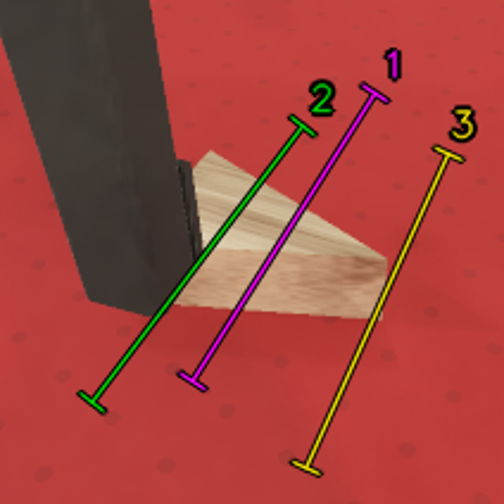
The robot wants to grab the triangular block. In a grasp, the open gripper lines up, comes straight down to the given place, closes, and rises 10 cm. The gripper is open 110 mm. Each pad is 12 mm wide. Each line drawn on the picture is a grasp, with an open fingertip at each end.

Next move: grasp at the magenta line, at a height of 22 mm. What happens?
A finger catches its edge, and pushes it aside.
